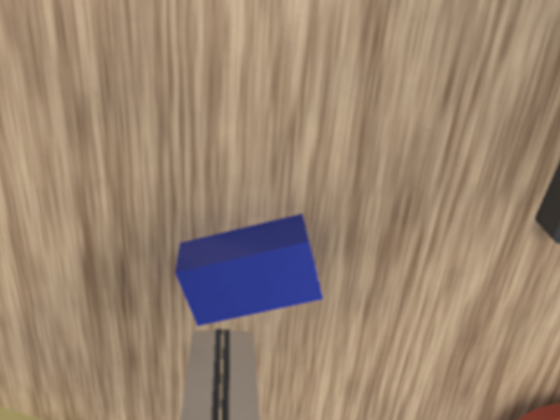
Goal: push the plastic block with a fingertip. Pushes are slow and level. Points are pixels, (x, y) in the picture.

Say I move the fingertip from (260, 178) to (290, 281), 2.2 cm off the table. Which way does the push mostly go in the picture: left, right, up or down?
down

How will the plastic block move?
It slides, and turns clockwise by about 35° (seen from above).
